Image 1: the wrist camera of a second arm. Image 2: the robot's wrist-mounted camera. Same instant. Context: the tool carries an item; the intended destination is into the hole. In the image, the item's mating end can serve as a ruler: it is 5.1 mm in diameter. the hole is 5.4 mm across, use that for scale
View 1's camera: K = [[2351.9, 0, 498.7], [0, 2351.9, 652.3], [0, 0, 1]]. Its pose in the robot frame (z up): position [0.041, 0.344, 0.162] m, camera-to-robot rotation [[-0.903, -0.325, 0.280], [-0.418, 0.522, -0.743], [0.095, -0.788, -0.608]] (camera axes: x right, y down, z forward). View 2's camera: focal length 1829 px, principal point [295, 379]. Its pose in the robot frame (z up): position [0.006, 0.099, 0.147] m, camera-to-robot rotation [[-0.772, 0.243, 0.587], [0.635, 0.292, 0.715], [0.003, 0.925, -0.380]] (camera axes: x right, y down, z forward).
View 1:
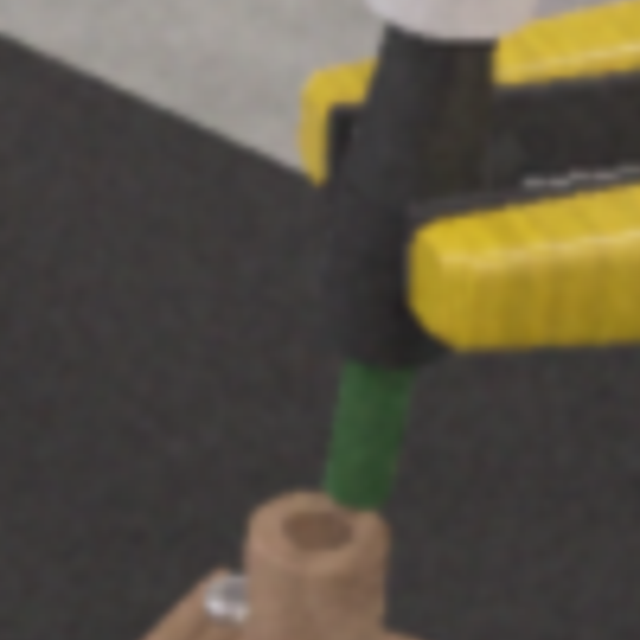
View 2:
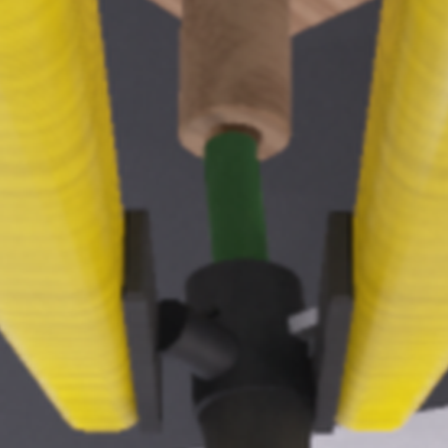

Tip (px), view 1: [357, 490]
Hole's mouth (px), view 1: [319, 529]
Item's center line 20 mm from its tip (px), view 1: [398, 266]
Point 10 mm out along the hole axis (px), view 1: [325, 416]
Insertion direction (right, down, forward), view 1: [-0.10, 0.79, 0.61]
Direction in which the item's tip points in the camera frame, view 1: [-0.19, 0.74, 0.65]
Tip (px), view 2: [229, 146]
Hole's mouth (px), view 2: [234, 138]
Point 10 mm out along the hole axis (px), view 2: [233, 232]
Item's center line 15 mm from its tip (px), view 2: [243, 288]
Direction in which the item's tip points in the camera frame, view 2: [-0.10, -0.90, 0.43]
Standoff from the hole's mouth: 0.0027 m
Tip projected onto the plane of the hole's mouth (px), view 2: [230, 121]
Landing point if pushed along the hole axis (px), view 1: [355, 519]
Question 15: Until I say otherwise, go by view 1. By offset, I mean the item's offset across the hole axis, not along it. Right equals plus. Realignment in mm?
-2.7 mm
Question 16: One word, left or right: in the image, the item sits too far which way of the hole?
right
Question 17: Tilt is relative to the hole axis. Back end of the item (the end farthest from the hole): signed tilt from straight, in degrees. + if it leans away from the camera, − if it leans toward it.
-3.6°
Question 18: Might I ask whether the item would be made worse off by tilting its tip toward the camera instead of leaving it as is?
No
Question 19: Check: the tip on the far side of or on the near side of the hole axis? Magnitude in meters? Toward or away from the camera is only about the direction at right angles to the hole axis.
0.0016 m to the far side
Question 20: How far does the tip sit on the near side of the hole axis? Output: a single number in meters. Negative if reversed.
-0.0016
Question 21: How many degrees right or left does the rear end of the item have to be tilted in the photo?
5.2° left.
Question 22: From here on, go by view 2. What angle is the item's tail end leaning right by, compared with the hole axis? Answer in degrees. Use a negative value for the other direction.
5.3
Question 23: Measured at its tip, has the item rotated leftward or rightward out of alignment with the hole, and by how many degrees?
Leftward, 5.3°
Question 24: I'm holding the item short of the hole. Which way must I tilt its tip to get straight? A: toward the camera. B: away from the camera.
A
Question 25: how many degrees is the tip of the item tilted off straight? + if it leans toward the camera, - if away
-3.4°
